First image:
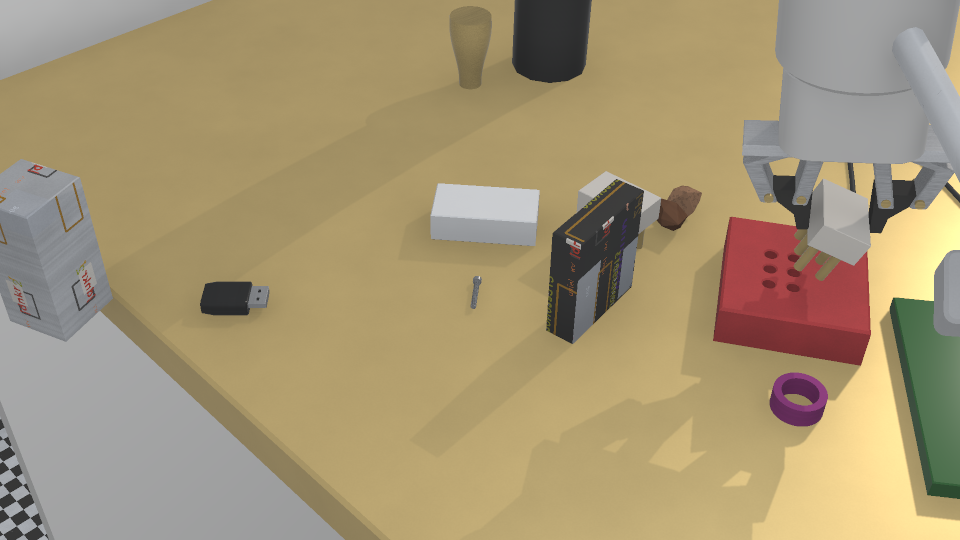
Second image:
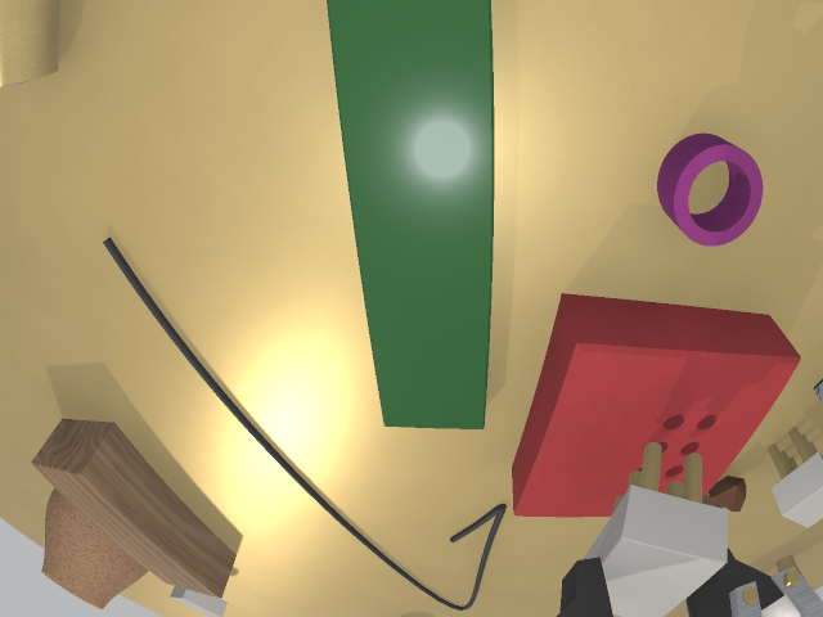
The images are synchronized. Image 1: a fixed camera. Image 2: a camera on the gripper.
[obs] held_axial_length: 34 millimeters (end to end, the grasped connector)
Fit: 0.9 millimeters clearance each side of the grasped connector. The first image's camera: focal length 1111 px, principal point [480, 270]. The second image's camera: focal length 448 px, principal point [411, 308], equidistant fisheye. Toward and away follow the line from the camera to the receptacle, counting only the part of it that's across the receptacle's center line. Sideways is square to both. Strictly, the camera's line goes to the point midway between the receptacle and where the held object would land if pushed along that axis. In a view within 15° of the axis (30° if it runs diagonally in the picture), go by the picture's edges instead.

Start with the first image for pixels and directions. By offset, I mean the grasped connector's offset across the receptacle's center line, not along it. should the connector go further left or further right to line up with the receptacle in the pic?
further left
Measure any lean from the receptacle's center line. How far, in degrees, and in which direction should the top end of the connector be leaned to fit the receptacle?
21° to the left
